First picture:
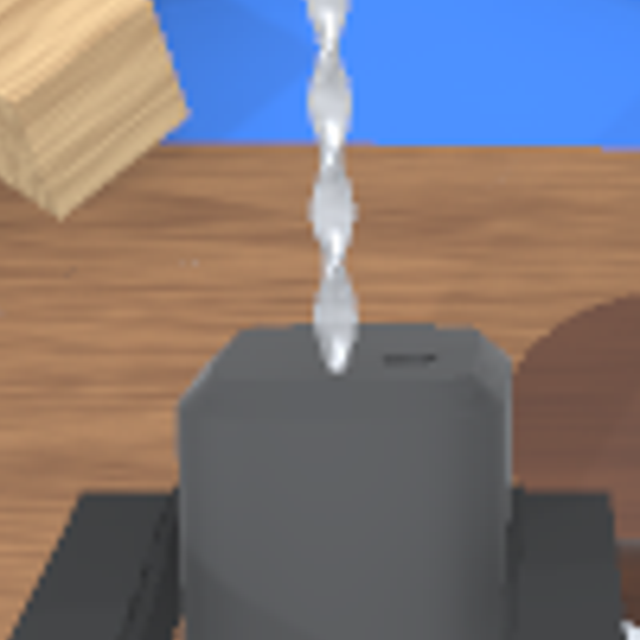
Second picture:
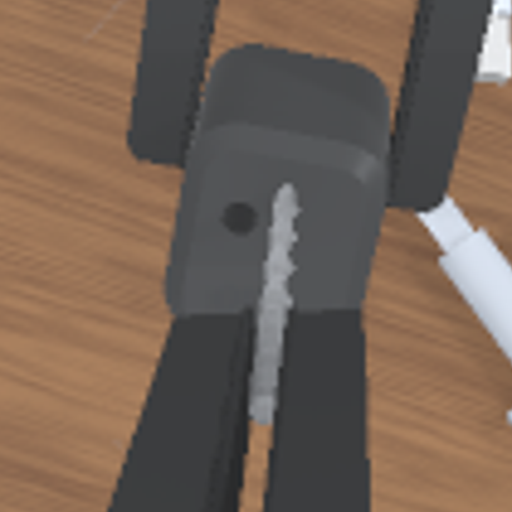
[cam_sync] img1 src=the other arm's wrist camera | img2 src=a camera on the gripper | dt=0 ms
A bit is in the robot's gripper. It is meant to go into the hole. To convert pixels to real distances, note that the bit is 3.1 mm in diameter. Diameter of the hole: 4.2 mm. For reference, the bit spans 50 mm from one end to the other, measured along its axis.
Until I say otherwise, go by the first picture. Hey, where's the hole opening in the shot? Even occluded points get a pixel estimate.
(408, 359)
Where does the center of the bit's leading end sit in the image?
(336, 366)
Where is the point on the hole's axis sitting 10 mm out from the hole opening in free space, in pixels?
(407, 225)
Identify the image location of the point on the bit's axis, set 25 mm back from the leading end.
(327, 21)
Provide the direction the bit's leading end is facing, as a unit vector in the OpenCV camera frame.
[0.01, 0.98, 0.19]
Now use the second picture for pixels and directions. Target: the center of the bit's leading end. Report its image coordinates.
(288, 195)
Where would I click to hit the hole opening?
(239, 219)
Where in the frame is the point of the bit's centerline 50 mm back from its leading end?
(264, 411)
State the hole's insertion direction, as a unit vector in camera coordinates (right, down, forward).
[-0.03, -0.40, 0.92]
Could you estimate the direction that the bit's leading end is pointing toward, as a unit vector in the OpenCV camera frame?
[-0.04, -0.37, 0.93]
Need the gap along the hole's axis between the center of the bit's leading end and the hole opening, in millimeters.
0.2 mm
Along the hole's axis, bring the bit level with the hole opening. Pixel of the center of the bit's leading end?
(288, 195)
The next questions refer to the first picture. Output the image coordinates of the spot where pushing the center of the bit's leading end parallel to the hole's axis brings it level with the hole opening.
(336, 369)
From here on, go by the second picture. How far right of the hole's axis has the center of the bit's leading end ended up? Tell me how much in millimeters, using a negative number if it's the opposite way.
+5.1
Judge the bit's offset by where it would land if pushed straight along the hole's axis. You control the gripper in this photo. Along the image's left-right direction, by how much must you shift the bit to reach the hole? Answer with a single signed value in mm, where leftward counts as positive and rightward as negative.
+5.1 mm
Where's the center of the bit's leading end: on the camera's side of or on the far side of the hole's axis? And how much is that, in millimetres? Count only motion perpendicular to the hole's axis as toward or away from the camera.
Camera's side, 4.0 mm
